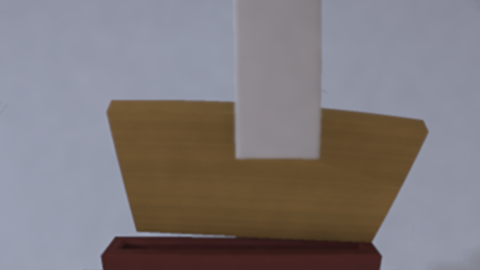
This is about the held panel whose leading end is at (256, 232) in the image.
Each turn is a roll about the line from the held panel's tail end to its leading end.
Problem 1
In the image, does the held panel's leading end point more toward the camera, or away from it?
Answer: Away
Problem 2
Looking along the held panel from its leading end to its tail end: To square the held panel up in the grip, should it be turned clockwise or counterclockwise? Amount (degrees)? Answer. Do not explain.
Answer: Counterclockwise, 1°
